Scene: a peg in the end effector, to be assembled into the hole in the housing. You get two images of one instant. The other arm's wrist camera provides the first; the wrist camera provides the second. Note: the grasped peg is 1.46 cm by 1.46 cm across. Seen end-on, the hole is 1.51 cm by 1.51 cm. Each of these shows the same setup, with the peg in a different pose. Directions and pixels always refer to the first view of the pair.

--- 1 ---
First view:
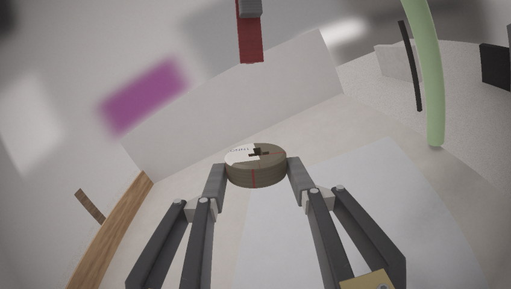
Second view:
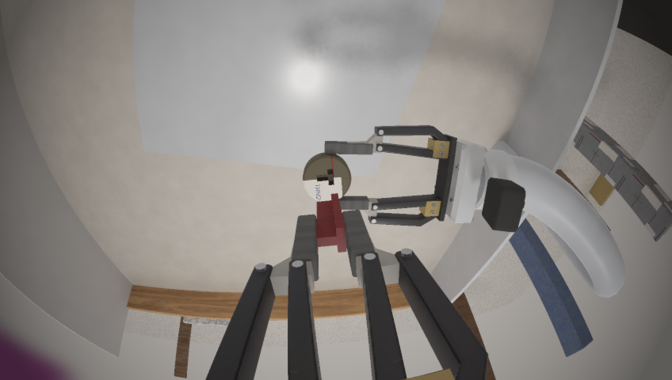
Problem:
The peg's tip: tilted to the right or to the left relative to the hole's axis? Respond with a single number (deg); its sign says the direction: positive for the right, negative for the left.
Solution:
0
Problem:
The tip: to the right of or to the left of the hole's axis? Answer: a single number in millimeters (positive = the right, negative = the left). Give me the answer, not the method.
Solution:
0.0
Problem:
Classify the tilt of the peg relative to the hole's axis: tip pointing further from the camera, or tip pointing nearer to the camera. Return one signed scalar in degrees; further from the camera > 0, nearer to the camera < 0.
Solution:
0
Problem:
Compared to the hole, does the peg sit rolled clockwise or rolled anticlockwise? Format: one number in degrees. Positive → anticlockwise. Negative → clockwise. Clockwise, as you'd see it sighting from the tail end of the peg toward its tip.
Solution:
0
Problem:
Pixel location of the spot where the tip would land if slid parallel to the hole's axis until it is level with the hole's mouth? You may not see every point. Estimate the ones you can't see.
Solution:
[258, 151]
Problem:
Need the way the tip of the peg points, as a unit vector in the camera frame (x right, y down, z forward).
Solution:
[0.08, 0.94, 0.34]

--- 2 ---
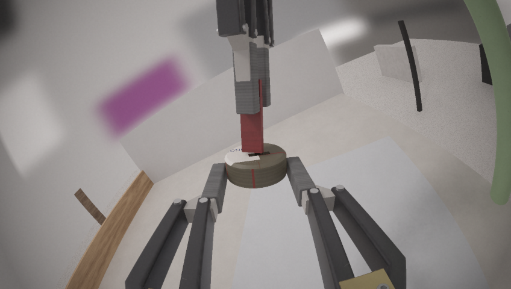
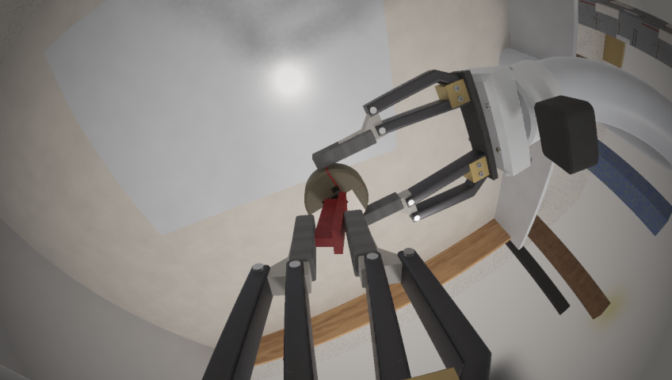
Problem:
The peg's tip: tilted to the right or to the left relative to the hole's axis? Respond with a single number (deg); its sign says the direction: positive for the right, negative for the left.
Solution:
-3
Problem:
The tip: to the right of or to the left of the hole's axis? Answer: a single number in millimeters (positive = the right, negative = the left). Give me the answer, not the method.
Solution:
-2.0
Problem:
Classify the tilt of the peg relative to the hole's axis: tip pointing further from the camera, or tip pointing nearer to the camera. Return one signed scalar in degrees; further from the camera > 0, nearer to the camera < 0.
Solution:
-9
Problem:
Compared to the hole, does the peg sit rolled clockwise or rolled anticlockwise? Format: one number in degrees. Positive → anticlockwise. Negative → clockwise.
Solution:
-28
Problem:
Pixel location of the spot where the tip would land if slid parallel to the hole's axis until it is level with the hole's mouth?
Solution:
[255, 152]
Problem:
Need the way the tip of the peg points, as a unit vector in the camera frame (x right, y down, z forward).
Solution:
[0.03, 0.98, 0.18]

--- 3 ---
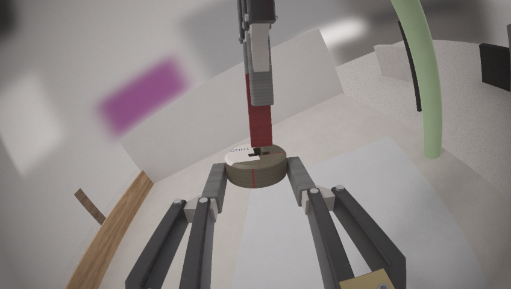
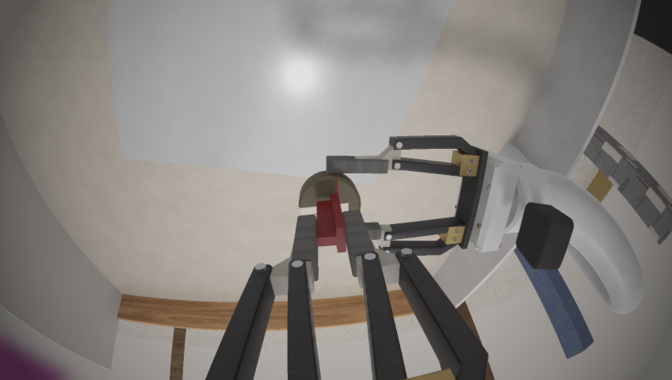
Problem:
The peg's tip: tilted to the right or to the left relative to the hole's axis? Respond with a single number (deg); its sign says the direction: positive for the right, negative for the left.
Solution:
0
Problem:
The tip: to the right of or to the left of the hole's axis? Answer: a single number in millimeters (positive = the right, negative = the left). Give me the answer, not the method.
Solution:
2.4
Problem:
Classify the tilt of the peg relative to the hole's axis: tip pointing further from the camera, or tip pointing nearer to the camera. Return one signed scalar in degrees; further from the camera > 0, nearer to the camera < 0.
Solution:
-1
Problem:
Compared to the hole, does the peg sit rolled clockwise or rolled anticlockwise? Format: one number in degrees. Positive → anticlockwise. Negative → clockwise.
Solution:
-2
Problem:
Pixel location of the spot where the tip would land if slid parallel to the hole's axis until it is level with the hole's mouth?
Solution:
[261, 151]
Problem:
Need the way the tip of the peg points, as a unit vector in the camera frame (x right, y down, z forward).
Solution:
[0.07, 0.95, 0.32]

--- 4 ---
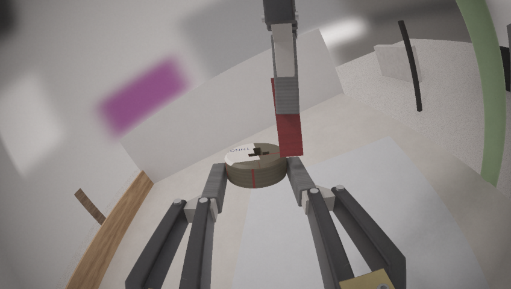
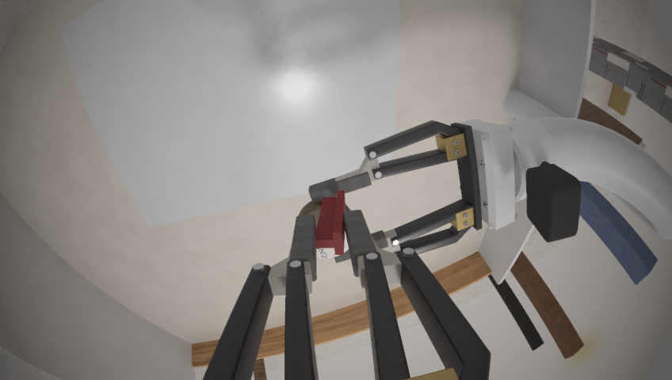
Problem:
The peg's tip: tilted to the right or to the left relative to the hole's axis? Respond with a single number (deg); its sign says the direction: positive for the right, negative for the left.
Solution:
4
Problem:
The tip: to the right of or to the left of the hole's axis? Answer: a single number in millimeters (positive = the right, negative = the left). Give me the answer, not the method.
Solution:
23.4
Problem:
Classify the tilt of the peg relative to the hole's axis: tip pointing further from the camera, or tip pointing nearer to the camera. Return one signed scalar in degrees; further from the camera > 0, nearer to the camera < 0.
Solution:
-8
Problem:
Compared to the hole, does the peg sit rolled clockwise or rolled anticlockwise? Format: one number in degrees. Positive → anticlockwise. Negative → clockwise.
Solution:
-19
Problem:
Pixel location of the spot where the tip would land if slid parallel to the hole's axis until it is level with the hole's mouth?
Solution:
[292, 157]
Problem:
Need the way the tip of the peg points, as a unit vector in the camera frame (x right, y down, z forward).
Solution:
[0.13, 0.97, 0.20]
